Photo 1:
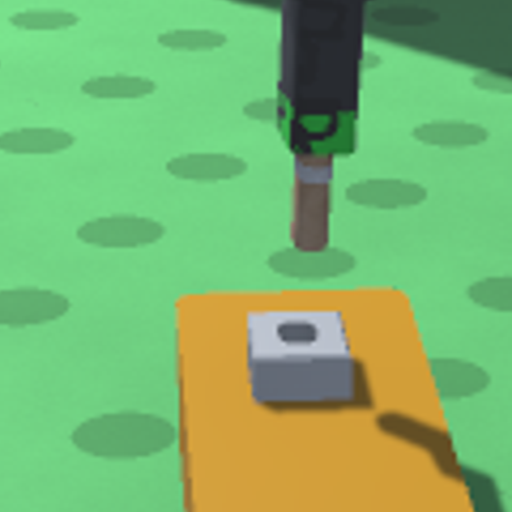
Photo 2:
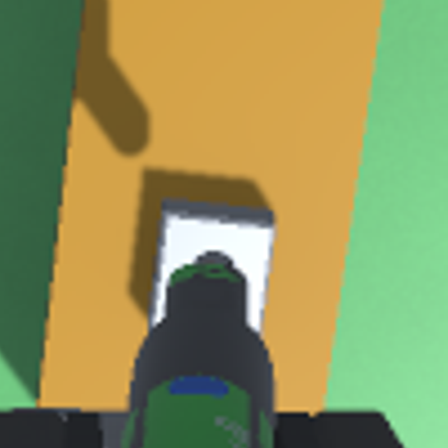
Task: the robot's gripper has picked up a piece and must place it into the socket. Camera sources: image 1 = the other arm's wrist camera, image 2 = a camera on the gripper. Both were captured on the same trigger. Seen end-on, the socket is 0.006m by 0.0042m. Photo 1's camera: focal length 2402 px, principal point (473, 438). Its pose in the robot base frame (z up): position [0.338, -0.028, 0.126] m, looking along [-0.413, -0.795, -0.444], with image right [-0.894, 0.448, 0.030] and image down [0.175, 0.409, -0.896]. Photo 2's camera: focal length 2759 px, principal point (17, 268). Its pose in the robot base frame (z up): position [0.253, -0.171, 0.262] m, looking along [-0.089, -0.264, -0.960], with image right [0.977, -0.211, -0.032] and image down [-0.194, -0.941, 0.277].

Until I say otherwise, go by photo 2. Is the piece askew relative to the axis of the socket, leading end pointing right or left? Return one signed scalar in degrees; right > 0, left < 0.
+2.8

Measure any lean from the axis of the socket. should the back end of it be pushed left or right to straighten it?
right

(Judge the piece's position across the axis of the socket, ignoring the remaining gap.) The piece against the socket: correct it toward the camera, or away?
away

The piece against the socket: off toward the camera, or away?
toward the camera

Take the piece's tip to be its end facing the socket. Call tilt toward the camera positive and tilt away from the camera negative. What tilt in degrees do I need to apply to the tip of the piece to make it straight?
+2.1°

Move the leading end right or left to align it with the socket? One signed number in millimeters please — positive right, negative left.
0
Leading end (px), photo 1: (308, 242)
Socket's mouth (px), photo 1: (298, 332)
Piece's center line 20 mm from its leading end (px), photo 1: (320, 54)
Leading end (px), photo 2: (209, 291)
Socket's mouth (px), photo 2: (212, 282)
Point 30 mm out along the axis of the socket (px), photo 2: (225, 388)
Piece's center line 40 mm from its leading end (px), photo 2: (199, 433)
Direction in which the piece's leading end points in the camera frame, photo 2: [0.08, -0.25, 0.97]
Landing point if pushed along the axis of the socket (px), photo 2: (205, 256)
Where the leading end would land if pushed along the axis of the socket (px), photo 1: (308, 341)
